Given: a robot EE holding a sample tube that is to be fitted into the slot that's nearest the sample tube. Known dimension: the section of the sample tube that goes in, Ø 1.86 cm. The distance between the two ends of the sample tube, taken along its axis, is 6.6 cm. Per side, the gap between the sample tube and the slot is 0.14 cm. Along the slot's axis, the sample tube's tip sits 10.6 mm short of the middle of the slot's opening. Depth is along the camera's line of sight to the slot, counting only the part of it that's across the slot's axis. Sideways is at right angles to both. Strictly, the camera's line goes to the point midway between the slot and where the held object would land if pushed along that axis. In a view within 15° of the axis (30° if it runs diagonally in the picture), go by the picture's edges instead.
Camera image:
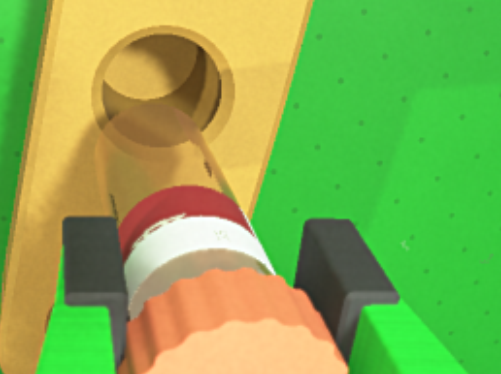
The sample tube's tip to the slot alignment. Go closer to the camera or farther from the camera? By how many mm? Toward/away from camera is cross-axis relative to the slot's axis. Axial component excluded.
Closer, 5.2 mm
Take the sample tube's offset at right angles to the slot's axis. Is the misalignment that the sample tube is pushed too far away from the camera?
Yes
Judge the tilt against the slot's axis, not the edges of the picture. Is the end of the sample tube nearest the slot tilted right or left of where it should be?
left
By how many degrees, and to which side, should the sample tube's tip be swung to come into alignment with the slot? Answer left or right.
1.7 degrees, right
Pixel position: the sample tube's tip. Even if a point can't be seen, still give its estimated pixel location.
(149, 154)
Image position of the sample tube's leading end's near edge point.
(134, 109)
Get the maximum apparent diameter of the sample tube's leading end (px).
100 px
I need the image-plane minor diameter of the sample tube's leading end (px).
91 px
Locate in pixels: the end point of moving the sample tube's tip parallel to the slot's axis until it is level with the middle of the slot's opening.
(143, 131)
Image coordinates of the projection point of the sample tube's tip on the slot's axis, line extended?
(171, 116)
